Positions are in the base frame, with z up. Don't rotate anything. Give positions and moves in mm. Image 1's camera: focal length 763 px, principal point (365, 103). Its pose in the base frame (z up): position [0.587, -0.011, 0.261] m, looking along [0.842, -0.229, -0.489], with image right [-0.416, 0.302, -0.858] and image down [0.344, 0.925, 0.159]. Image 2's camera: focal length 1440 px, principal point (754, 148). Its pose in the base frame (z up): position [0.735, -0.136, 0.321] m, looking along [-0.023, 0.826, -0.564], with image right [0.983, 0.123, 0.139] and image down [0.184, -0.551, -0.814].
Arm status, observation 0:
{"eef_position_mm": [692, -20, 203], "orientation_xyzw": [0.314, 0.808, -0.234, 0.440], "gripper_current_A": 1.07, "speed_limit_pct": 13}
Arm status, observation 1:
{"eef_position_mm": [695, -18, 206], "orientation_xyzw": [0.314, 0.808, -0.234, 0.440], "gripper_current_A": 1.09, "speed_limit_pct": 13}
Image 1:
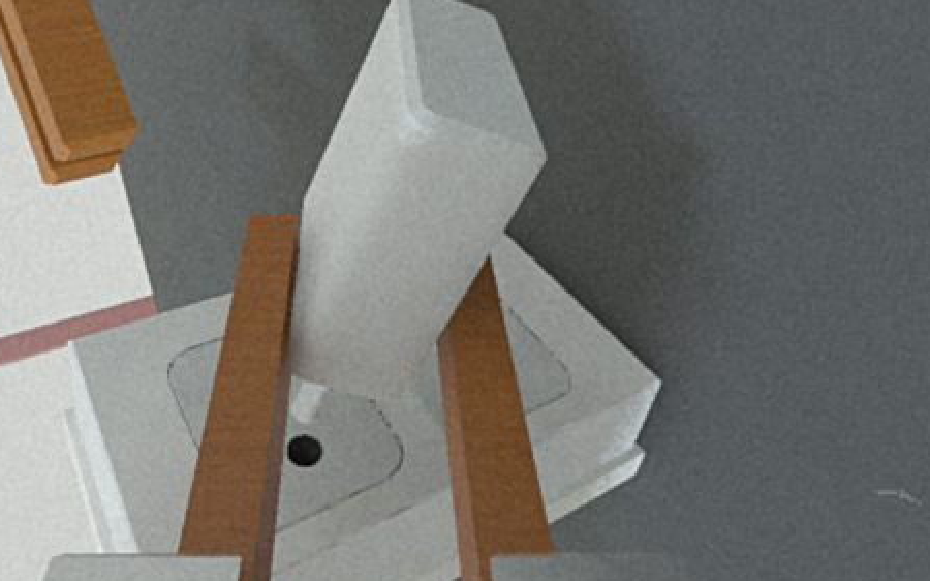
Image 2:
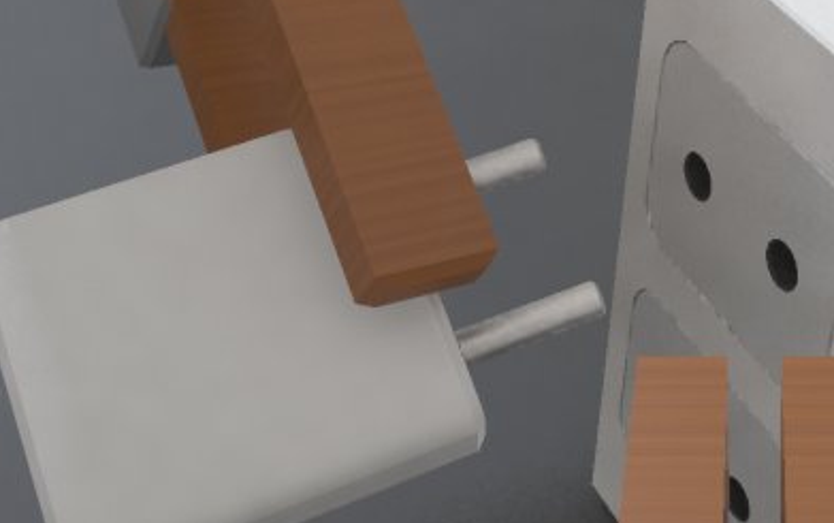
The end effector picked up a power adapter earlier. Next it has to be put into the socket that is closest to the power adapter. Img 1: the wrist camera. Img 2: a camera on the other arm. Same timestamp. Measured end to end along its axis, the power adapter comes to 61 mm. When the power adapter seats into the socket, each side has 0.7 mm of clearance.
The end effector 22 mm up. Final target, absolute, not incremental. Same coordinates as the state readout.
[695, -18, 228]
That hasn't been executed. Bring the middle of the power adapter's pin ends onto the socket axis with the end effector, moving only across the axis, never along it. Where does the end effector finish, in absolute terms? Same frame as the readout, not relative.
[700, -23, 206]
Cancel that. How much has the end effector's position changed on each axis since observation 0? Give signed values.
[3, 2, 3]
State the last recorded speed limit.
13%
